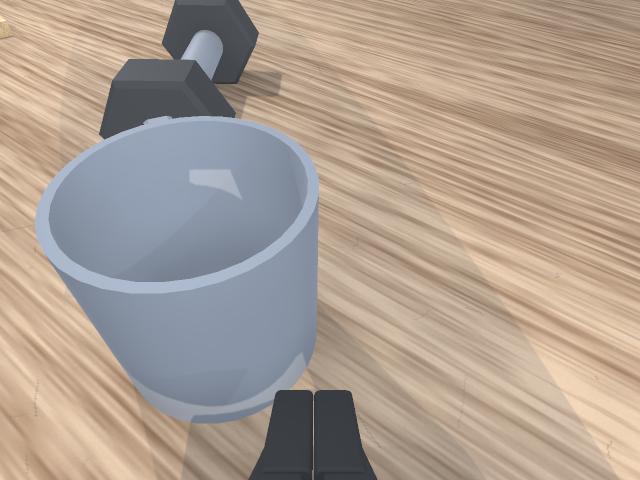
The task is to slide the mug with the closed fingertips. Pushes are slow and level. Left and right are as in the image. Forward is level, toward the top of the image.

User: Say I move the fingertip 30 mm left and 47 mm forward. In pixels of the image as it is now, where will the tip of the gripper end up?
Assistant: (224, 274)

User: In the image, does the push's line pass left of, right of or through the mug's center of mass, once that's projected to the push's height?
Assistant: Through it

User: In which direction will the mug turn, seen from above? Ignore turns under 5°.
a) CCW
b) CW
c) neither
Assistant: c

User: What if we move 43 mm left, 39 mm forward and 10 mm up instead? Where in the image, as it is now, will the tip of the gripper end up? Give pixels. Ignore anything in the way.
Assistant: (169, 275)

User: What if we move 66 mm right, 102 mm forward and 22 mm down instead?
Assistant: (458, 214)

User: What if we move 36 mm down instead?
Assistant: (313, 466)

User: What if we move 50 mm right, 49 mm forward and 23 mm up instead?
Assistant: (485, 221)

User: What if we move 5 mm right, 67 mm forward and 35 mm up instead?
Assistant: (334, 148)

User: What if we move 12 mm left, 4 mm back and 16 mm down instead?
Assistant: (267, 461)

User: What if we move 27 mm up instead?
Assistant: (313, 372)
